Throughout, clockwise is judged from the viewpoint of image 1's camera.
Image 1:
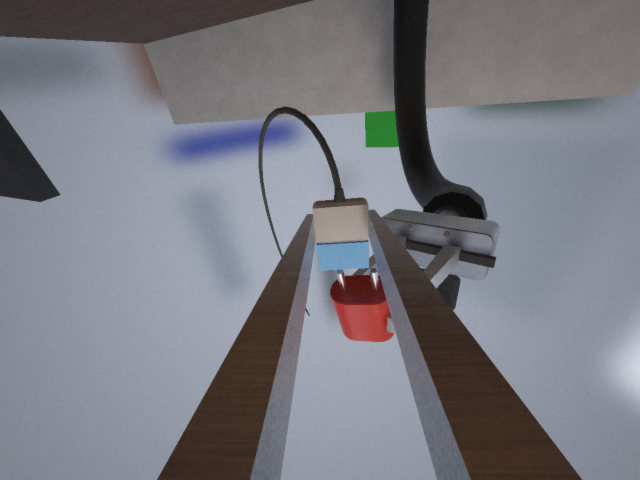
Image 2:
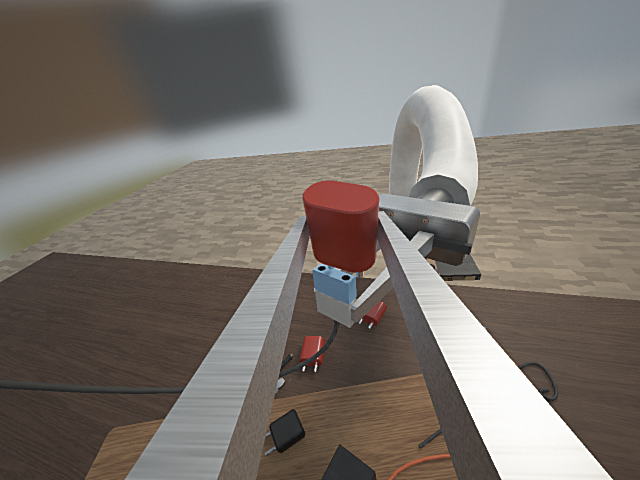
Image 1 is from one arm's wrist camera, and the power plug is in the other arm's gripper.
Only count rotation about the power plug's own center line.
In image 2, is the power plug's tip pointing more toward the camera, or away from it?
Away
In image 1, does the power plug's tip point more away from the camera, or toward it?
Toward
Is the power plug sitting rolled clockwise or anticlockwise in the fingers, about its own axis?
Anticlockwise
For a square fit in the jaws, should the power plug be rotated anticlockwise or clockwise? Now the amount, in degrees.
25 deg clockwise
